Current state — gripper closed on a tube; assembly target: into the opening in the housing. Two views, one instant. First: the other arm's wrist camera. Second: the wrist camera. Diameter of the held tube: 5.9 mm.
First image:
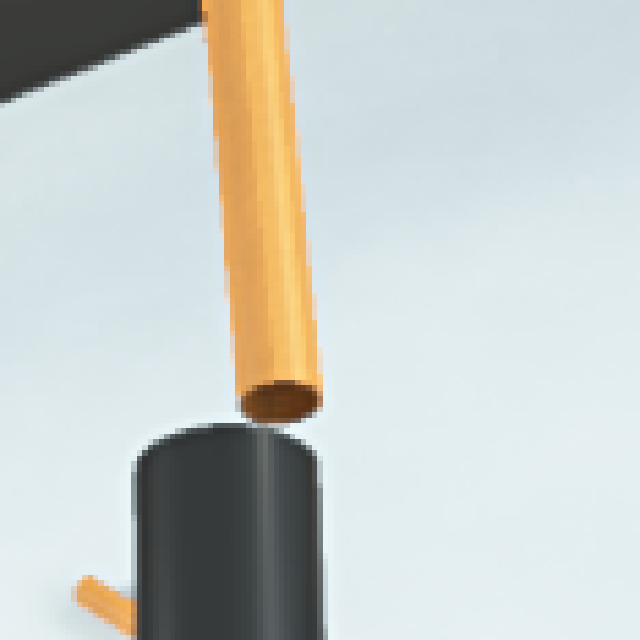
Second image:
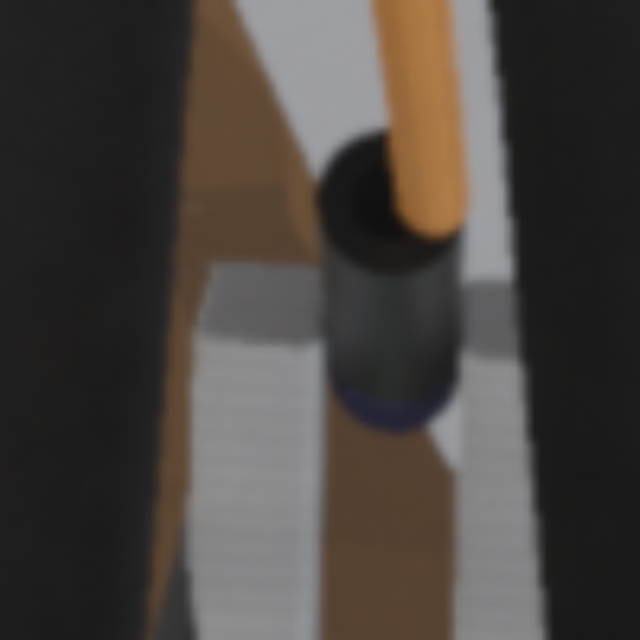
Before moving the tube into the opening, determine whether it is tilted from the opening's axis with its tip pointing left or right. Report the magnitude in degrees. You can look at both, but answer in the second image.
right, 3 deg
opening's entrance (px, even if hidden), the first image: (226, 472)
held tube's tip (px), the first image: (280, 403)
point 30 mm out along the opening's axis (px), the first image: (218, 112)
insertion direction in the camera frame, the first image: [0.01, 0.92, -0.38]
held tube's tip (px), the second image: (435, 198)
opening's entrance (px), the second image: (390, 200)
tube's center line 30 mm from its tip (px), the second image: (415, 34)
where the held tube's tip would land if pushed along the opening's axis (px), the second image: (435, 220)
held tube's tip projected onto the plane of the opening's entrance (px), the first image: (282, 460)
